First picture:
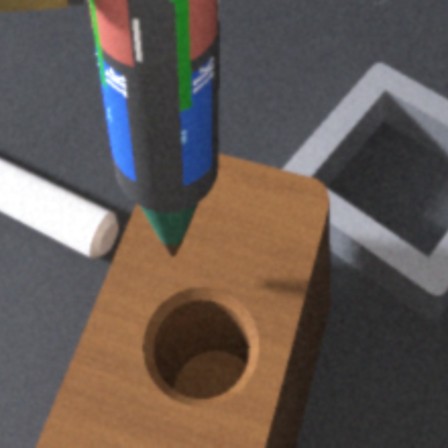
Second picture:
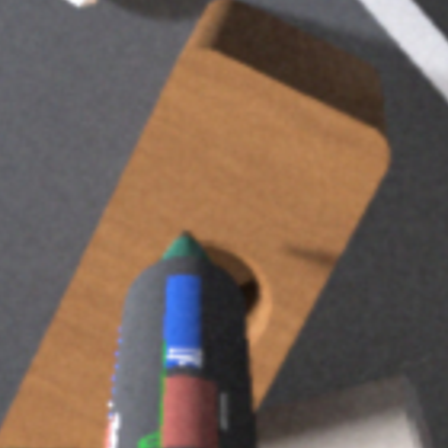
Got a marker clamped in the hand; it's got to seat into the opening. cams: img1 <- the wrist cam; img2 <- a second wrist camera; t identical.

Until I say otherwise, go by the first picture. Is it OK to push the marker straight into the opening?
No. Swing the marker's rear end 6° left, pivoting on its leading end. Move the marker 15.1 mm towards the camera. Then guide it straight in.
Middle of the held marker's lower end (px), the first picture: (173, 252)
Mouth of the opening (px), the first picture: (200, 344)
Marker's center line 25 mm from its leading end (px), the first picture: (168, 187)
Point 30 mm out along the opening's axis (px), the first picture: (180, 277)
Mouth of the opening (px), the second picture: (207, 301)
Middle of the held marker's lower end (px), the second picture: (186, 234)
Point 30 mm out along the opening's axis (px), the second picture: (188, 375)
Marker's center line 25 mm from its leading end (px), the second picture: (185, 292)
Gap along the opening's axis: 8.4 mm
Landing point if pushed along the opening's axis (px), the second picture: (191, 218)
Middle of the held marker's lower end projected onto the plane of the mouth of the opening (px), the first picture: (178, 270)
